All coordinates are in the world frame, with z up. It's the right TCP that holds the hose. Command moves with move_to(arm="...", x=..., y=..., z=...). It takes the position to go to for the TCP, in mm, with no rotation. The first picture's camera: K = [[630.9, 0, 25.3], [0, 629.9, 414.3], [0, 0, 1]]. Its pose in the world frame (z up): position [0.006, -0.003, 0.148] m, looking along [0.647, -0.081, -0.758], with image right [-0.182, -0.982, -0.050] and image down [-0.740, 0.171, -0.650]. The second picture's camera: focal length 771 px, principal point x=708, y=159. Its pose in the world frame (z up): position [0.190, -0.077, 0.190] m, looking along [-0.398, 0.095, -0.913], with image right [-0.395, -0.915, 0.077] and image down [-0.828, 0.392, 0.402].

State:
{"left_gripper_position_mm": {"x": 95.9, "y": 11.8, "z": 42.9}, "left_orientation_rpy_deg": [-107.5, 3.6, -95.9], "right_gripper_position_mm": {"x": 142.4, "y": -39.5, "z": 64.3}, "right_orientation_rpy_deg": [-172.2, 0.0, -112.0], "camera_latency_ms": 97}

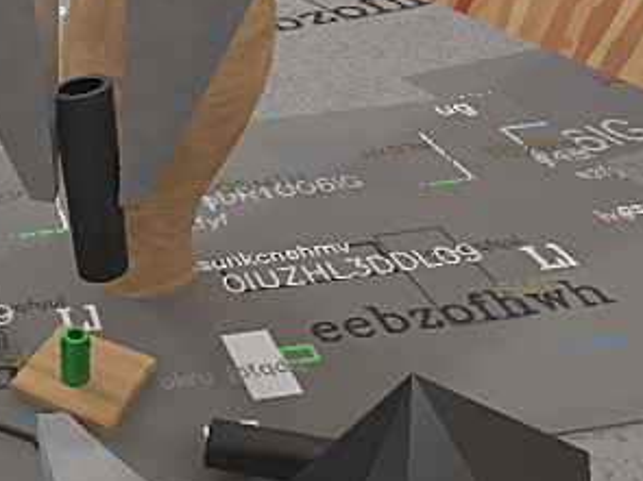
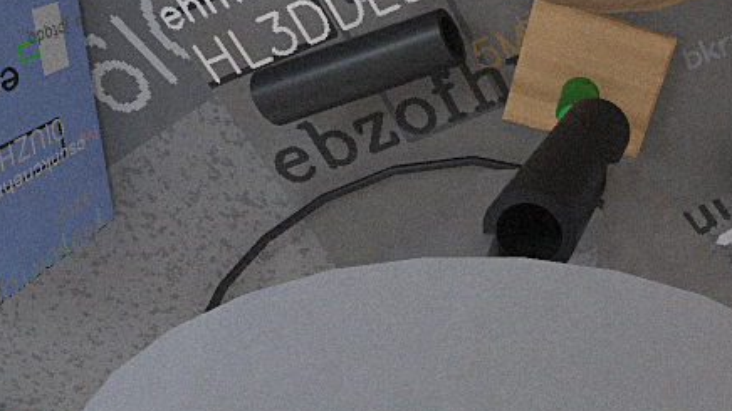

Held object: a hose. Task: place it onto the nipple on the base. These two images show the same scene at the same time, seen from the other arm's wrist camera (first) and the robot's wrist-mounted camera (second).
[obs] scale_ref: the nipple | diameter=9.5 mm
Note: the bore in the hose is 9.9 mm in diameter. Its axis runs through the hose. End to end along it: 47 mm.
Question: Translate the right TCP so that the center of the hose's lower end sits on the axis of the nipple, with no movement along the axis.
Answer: move_to(arm="right", x=140.2, y=-31.5, z=64.3)
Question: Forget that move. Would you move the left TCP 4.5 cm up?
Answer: move_to(arm="left", x=95.9, y=11.8, z=87.9)
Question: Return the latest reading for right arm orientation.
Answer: [-172.2, 0.0, -112.0]
